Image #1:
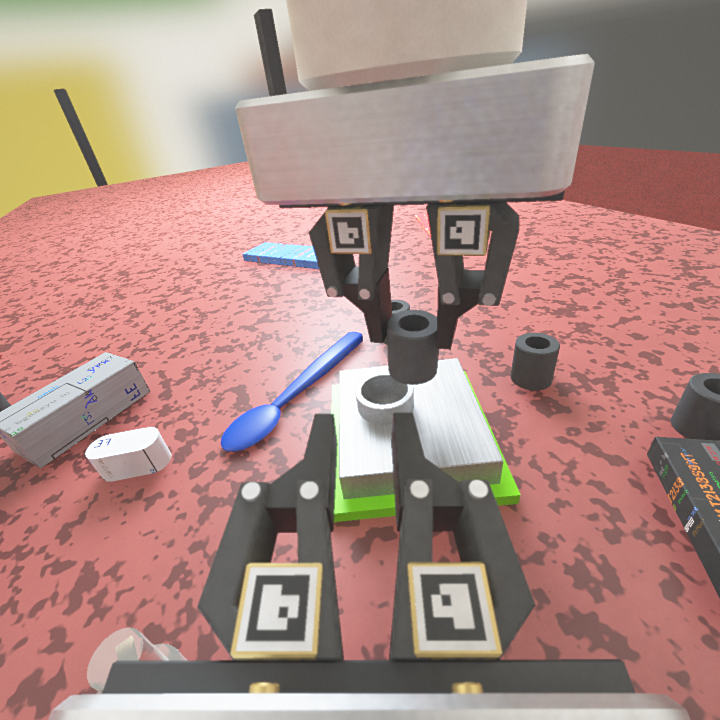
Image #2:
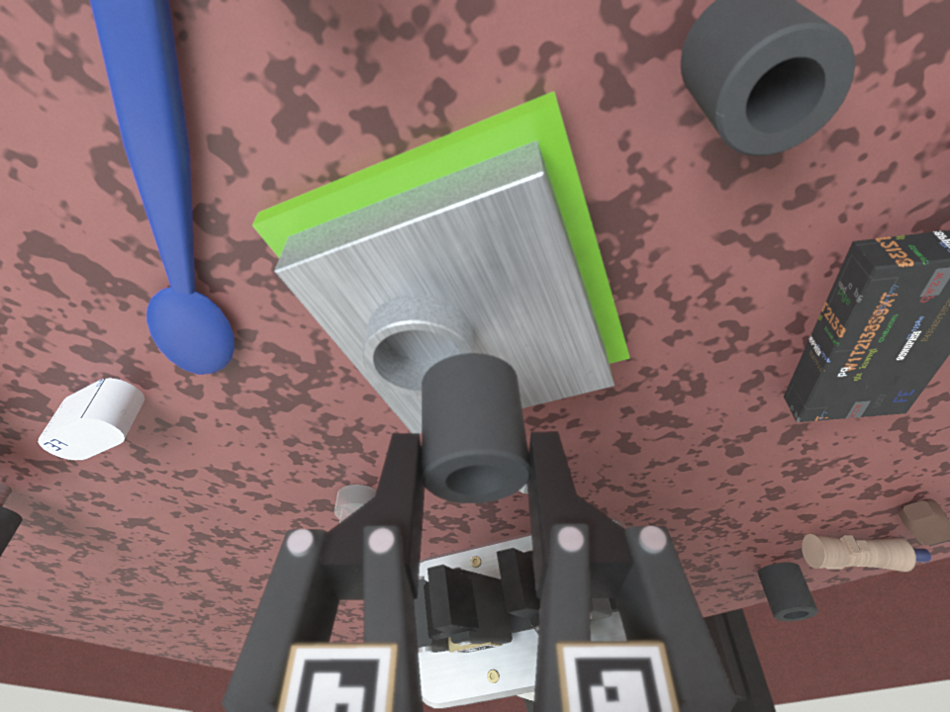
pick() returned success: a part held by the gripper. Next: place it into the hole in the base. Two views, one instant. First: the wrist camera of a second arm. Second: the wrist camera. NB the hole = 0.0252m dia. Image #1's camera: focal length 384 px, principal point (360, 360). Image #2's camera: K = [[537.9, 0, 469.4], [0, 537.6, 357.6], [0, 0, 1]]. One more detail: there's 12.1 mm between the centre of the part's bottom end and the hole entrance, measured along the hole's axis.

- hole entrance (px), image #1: (384, 388)
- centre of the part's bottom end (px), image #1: (412, 368)
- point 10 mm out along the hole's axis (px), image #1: (382, 373)
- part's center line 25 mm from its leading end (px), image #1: (413, 326)
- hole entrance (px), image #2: (418, 362)
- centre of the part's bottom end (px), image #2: (469, 384)
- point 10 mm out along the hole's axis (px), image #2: (415, 389)
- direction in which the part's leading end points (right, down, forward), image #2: [-0.06, -0.76, 0.64]
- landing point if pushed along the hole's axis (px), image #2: (469, 350)
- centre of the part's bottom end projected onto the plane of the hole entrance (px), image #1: (413, 387)

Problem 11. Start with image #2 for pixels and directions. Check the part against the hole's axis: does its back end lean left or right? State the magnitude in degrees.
right, 3°

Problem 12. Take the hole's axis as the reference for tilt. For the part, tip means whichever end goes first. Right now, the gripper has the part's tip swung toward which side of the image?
Left

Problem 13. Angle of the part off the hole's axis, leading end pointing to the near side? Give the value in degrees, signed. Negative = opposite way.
+3

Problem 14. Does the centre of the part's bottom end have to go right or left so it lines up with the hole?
left

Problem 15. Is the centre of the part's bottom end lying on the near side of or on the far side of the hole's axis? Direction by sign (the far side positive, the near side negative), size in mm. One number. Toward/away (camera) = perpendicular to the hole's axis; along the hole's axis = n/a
-5.6

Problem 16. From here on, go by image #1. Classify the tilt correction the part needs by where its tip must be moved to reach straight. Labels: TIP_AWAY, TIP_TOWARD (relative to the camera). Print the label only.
TIP_TOWARD

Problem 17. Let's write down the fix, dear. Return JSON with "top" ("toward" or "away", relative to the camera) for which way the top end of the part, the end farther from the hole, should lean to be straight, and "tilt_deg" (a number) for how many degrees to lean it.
{"top": "away", "tilt_deg": 4}
